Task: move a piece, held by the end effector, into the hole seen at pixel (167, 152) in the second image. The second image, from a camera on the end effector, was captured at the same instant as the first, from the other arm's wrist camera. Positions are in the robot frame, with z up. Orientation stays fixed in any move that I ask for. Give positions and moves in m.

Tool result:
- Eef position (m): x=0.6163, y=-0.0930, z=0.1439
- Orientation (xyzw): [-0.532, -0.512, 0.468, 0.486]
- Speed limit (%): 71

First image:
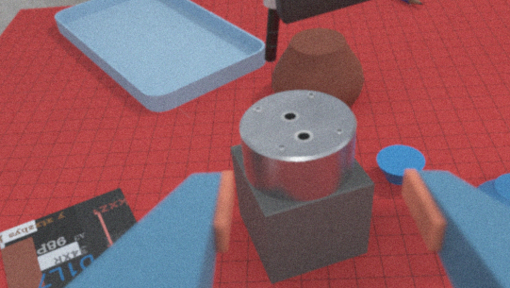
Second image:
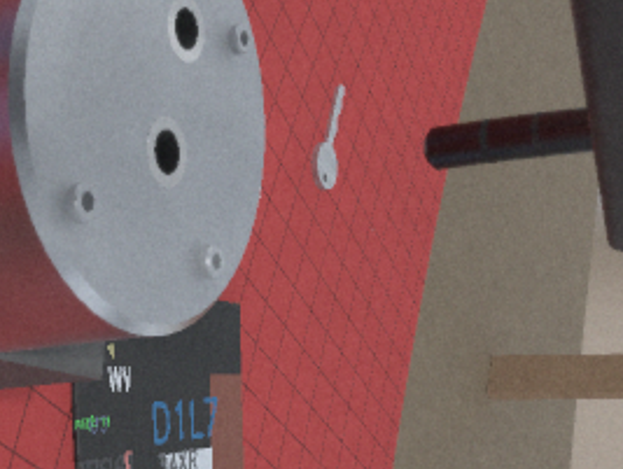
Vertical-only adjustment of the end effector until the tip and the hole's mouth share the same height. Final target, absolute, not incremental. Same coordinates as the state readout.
x=0.6163, y=-0.0930, z=0.1057
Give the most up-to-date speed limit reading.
71%
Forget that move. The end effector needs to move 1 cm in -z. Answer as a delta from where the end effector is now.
x=0.0000, y=0.0000, z=-0.0100
